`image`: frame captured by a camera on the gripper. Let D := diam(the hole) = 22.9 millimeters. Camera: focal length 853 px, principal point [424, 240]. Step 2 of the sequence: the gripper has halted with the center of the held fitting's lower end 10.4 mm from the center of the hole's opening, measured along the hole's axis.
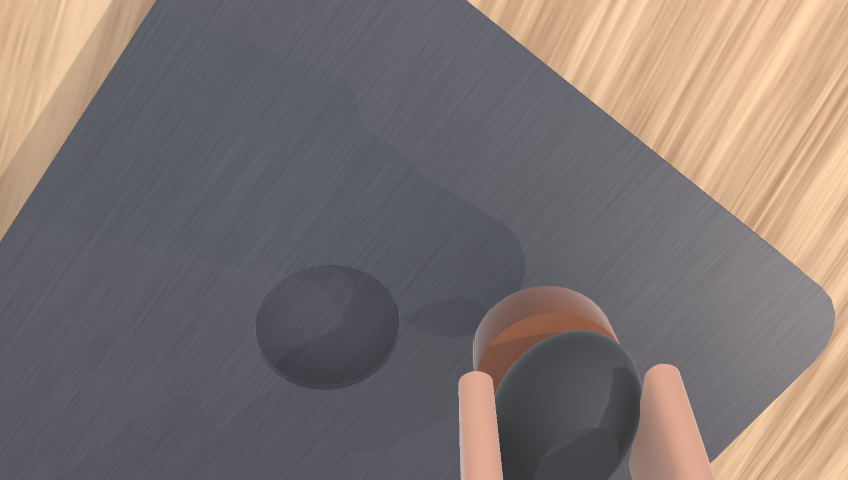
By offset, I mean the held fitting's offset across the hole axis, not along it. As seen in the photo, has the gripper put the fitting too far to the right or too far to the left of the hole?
It has put it too far to the right.

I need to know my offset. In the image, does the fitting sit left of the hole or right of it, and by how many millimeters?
Right of it, 31 mm

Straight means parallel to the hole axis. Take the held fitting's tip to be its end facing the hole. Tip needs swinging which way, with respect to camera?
Toward the camera.

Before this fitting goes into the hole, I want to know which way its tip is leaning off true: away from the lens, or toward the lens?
Away from the lens

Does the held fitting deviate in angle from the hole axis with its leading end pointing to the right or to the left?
right

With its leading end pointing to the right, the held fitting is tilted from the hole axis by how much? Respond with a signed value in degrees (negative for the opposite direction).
7
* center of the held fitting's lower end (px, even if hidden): [542, 348]
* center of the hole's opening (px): [328, 329]
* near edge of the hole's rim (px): [306, 268]
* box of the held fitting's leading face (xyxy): [475, 286, 609, 406]
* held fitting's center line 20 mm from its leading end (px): [562, 420]
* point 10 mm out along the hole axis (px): [332, 364]
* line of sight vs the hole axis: 31°
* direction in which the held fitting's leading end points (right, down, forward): [0.00, -0.35, 0.94]
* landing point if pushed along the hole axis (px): [525, 313]
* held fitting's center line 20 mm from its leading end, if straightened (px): [584, 429]
